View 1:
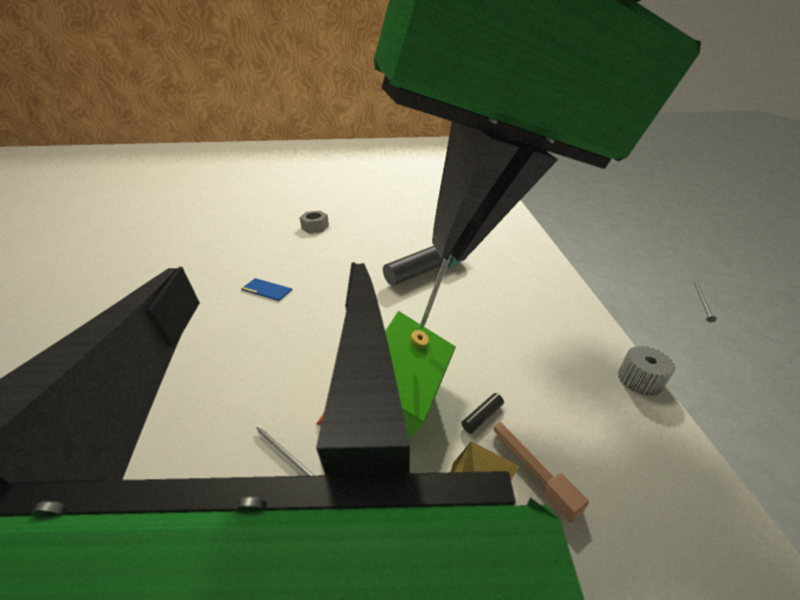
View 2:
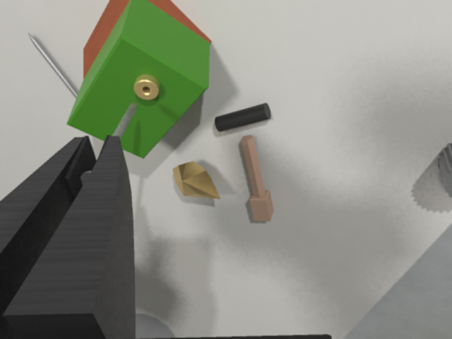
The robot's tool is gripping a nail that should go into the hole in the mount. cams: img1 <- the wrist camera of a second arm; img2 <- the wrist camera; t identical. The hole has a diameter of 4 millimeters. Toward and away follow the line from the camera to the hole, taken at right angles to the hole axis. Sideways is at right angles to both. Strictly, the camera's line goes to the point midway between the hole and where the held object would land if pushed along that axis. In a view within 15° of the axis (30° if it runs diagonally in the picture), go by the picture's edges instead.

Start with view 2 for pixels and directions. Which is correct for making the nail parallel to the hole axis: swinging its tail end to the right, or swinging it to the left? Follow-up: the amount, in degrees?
right, 6°

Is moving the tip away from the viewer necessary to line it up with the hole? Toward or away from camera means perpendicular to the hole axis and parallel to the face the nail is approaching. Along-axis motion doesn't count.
no

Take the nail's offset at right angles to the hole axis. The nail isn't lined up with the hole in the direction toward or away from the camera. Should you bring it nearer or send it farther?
Nearer

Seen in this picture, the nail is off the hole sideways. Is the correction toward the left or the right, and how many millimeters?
Toward the right, 3.8 mm

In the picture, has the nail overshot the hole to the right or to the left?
It has overshot to the left.

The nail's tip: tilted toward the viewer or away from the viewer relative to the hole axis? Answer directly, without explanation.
away

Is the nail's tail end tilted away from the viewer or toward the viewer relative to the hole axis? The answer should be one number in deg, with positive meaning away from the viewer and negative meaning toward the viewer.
-17
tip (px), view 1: (420, 329)
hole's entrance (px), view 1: (420, 337)
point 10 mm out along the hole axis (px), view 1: (427, 328)
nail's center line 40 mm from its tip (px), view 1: (440, 275)
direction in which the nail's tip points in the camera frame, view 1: [-0.28, 0.85, 0.45]
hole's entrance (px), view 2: (146, 90)
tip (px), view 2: (135, 102)
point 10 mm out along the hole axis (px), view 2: (143, 103)
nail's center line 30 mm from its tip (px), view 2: (120, 129)
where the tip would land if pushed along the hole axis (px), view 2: (137, 91)
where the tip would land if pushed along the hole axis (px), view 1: (415, 337)
